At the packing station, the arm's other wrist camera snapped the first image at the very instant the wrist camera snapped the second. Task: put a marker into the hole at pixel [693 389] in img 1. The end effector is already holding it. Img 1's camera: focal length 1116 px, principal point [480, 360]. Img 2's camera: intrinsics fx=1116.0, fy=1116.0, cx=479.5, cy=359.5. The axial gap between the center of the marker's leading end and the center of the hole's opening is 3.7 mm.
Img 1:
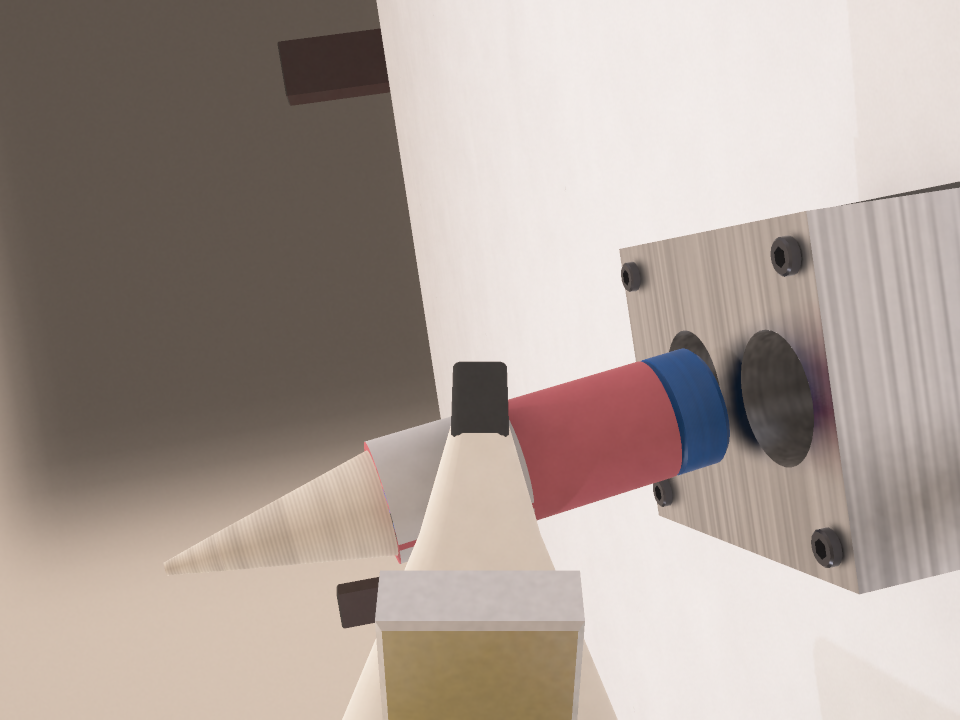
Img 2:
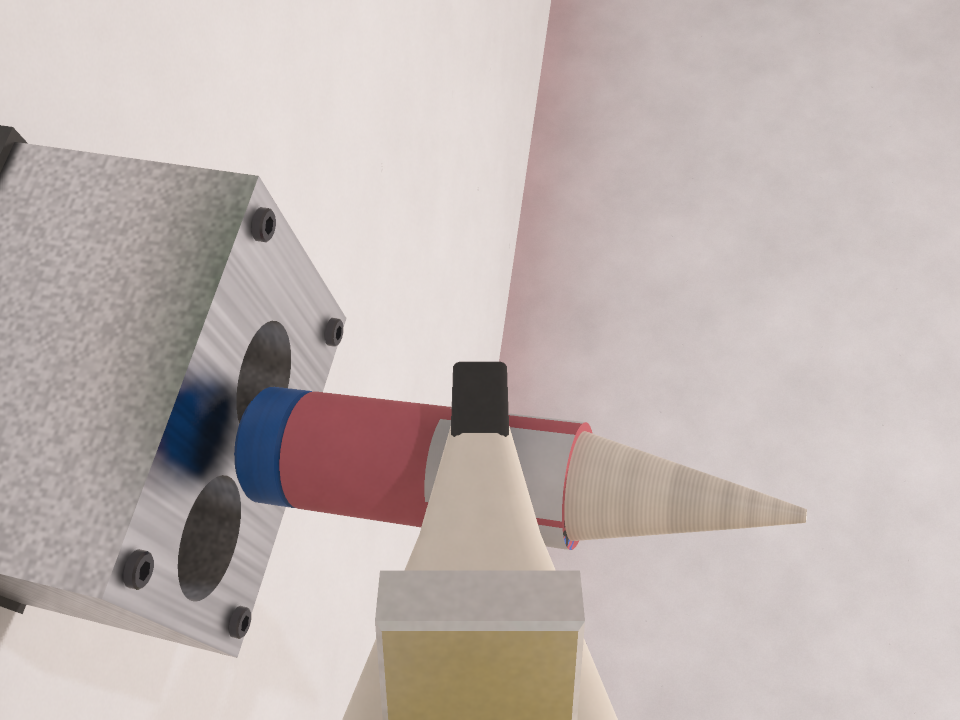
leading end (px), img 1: [703, 404]
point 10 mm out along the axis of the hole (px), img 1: [639, 399]
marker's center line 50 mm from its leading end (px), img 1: [402, 496]
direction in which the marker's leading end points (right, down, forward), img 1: [0.94, -0.27, 0.20]
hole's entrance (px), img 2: [265, 380]
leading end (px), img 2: [262, 443]
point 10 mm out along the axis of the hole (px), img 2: [320, 390]
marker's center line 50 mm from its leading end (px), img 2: [558, 483]
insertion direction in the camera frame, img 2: [-0.96, -0.17, 0.24]
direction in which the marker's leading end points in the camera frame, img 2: [-0.94, -0.09, 0.32]
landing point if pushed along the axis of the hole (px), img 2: [241, 439]
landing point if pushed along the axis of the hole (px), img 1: [724, 400]

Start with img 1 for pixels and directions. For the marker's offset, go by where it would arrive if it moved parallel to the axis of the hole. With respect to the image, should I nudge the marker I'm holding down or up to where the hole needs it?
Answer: up

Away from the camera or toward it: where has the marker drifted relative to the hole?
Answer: Toward it

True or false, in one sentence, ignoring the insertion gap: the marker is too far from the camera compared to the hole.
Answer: False, it is not too far from the camera.

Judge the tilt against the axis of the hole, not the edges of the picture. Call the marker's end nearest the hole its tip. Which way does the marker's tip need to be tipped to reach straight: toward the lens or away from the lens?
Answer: Away from the lens, by 3°.

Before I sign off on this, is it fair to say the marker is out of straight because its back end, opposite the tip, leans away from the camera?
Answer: Yes

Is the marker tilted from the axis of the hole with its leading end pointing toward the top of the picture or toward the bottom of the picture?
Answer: up

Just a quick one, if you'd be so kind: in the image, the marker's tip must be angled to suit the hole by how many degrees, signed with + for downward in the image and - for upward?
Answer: +6°

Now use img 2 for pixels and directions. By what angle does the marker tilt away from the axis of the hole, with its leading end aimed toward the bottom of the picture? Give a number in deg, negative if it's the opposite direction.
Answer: +4

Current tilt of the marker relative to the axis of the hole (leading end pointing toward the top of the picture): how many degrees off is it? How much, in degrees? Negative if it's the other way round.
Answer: -4
